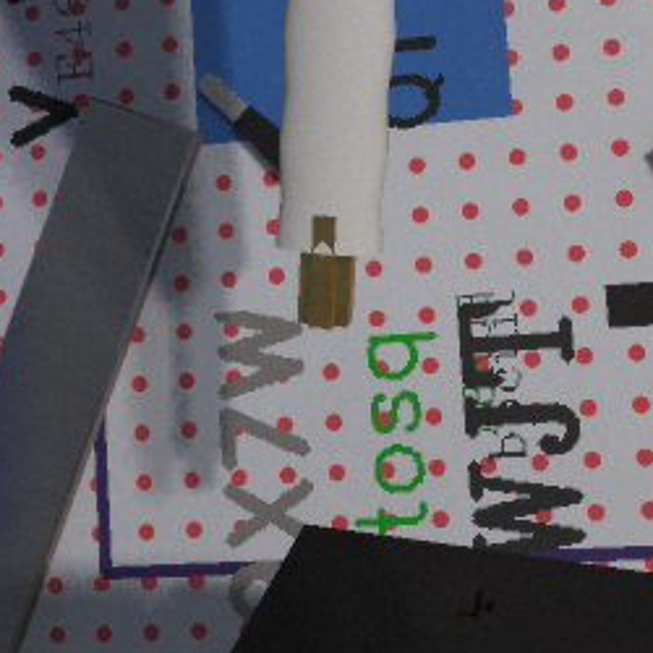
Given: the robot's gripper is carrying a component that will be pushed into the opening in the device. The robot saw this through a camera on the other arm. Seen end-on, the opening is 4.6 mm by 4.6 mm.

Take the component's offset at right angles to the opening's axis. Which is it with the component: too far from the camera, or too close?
Too far from the camera, 1 mm.
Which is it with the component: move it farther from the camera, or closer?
Move it closer to the camera, 1 mm.
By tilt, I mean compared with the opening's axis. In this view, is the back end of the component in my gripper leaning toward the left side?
No
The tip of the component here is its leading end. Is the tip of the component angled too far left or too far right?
Too far left
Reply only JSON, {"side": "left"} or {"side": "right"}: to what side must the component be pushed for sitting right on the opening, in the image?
{"side": "right"}
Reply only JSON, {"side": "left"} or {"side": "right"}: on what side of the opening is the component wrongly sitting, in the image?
{"side": "left"}
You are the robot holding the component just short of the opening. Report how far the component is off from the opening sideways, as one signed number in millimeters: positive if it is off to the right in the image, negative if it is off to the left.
-13 mm
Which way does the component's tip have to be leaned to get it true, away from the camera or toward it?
Away
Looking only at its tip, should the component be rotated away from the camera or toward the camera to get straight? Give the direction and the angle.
Away from the camera, 7°
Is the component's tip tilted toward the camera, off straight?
Yes.
